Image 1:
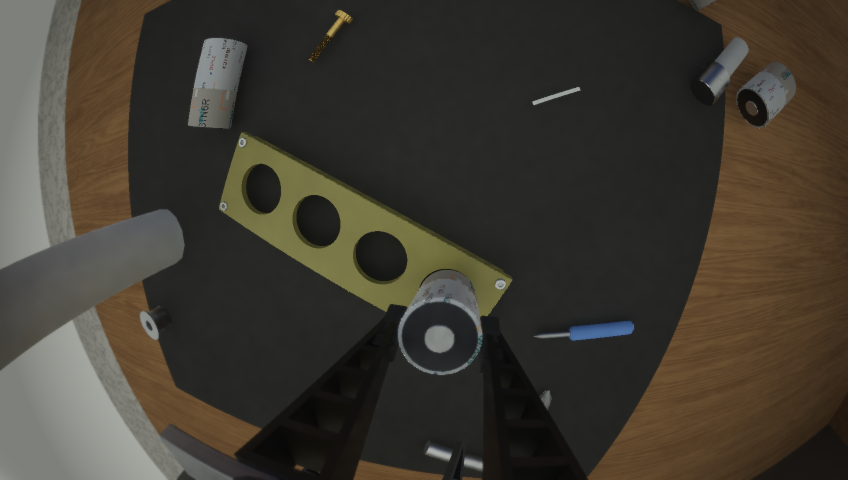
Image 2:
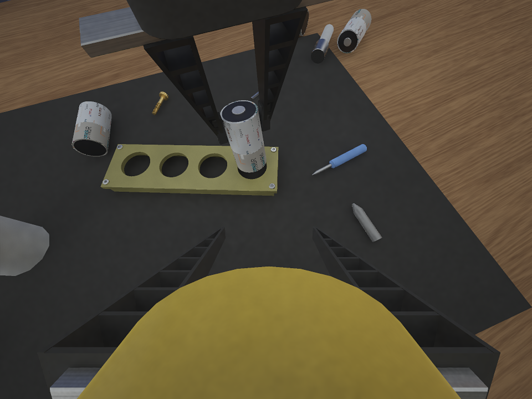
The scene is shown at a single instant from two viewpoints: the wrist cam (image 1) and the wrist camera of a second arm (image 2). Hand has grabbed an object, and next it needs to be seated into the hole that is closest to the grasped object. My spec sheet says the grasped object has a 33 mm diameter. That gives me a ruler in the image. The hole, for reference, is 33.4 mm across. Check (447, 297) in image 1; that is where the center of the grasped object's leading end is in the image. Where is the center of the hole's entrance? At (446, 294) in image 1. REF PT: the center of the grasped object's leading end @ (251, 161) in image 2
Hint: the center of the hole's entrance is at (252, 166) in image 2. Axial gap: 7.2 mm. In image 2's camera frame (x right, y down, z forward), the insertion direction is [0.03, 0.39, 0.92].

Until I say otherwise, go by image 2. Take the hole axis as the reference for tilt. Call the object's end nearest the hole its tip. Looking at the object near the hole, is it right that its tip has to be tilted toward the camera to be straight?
No

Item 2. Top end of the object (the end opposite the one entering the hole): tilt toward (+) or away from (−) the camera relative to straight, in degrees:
-10.9°
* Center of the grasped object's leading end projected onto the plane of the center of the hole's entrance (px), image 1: (448, 292)

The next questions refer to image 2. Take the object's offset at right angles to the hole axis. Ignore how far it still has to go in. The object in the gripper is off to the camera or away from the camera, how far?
Away from the camera, 1.7 mm.
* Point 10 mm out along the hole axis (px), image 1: (445, 302)
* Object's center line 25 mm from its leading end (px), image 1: (444, 310)
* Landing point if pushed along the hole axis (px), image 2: (252, 164)
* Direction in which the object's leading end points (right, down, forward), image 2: [0.11, 0.55, 0.83]

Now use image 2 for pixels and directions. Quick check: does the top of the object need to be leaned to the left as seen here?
No.

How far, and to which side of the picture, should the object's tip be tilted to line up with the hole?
2.8° to the left
